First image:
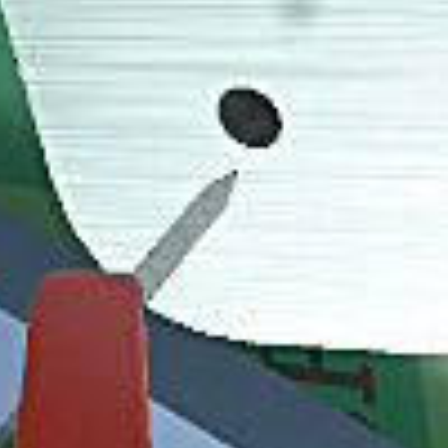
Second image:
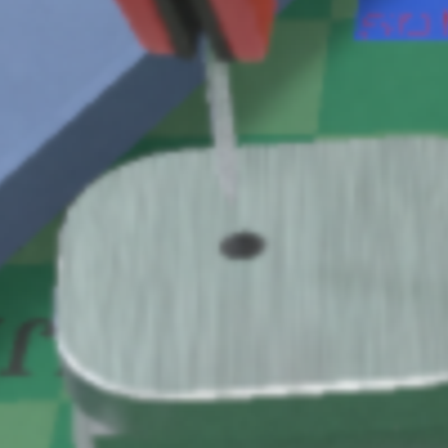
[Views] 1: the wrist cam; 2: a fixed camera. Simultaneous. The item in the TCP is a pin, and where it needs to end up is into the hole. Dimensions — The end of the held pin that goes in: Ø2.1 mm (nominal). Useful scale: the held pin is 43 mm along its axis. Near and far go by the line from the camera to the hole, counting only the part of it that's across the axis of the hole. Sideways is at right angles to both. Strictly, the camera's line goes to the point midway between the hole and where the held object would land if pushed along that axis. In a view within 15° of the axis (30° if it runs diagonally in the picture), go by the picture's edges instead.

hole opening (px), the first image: (249,117)
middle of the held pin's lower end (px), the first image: (236,172)
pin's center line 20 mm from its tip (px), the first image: (96,339)
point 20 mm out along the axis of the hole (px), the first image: (115,273)
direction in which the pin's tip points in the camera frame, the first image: [0.44, -0.51, 0.74]
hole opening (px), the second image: (242,246)
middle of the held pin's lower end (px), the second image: (232,206)
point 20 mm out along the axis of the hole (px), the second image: (224,84)
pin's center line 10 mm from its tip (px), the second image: (222,125)
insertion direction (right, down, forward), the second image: [0.04, 0.71, 0.71]
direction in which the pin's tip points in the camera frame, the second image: [0.04, 0.71, 0.71]
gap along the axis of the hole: 7 mm
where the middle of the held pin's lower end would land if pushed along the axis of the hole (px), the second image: (238,258)
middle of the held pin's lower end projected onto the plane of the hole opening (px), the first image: (276,124)

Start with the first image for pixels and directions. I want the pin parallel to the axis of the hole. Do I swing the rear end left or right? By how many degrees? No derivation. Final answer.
0.0 deg

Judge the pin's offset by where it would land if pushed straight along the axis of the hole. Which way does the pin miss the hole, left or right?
right

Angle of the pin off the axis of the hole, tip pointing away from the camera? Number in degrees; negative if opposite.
0.0
